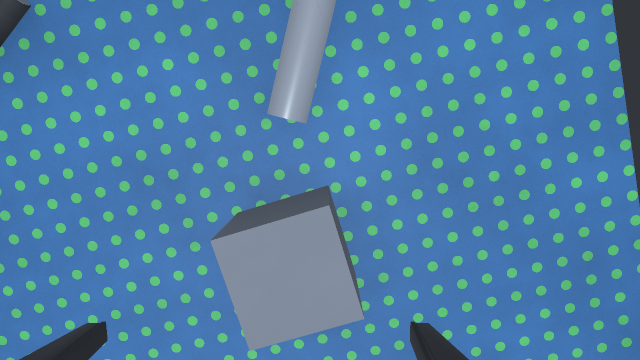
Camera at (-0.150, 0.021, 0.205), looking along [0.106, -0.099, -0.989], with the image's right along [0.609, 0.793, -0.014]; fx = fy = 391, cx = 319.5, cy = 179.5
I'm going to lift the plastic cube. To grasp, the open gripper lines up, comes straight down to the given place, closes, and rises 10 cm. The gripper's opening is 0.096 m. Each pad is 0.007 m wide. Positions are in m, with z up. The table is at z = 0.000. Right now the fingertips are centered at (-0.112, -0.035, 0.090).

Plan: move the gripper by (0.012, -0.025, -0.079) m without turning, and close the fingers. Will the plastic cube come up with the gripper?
No

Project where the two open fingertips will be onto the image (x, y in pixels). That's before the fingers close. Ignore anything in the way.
(170, 296) and (352, 296)

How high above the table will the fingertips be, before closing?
0.011 m
